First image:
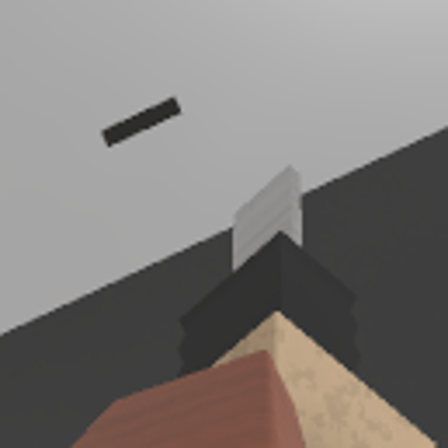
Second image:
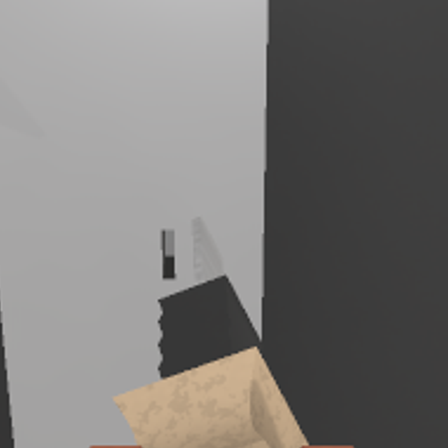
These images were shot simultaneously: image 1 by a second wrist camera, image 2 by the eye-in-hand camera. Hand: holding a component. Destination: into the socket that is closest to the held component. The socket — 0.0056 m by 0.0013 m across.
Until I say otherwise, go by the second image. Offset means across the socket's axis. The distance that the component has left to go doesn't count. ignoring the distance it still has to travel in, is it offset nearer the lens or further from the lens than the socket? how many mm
nearer the lens, 6.1 mm
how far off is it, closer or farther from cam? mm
closer, 6.1 mm
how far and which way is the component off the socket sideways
3.8 mm right
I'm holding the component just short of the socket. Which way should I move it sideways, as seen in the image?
Left.
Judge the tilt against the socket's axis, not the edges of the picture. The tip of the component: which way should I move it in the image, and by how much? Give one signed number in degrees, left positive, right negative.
-3°
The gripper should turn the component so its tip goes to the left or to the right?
So the tip goes to the right.
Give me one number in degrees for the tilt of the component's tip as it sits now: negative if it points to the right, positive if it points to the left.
+3°
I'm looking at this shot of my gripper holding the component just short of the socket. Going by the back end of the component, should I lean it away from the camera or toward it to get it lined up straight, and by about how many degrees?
Toward the camera, 11°
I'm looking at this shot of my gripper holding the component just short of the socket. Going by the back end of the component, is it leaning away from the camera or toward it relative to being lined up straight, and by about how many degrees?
Away from the camera, 11°
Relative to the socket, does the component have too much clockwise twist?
No.
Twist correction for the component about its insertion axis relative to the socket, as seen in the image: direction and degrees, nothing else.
clockwise 23°
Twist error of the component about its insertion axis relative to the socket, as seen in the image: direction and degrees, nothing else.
counterclockwise 23°
